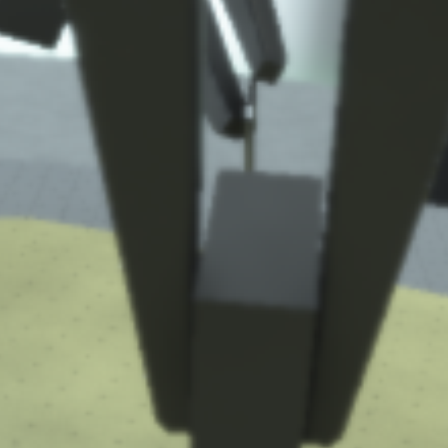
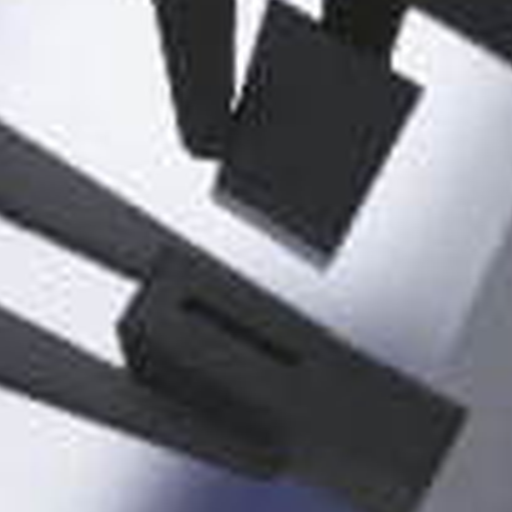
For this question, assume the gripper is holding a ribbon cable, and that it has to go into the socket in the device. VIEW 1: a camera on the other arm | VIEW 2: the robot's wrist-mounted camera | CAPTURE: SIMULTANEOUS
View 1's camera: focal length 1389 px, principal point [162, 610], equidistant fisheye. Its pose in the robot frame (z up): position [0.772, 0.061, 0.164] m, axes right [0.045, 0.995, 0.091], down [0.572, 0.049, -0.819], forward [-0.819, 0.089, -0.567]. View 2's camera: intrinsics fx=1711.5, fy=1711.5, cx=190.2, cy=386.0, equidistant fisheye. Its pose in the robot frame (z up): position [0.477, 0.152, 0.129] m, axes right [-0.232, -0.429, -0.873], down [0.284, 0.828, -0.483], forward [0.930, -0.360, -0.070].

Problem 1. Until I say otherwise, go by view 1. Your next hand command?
Swing the ribbon cable's rear end 7° towards the camera, pivoting on its tip. Twist it 3° counterclockwise, as seen from its rear end. Move the ribbon cable 0.28 cm right and 0.16 cm towards the camera. Then guide it straight in.

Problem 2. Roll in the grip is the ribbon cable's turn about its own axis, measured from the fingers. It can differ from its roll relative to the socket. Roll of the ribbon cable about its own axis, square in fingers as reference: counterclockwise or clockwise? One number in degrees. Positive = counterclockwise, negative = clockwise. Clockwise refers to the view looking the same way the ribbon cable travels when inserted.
-27

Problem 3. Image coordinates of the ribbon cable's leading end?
[248, 166]

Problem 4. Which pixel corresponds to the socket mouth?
[260, 264]

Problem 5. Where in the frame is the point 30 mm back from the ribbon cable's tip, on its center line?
[254, 86]

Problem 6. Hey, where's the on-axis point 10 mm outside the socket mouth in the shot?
[266, 216]

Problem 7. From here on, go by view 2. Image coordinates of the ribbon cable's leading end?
[268, 233]

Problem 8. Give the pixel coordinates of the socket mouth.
[239, 330]

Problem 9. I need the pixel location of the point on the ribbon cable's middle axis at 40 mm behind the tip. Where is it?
[345, 44]

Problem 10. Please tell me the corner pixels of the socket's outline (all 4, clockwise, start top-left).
[188, 294], [297, 355], [291, 365], [181, 305]

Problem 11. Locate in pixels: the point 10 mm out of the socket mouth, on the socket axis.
[239, 299]

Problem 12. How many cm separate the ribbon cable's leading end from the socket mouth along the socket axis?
2.37 cm

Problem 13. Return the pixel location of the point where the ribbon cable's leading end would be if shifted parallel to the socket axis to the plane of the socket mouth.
[265, 313]

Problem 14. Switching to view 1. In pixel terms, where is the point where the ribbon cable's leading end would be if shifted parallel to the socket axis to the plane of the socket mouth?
[232, 273]
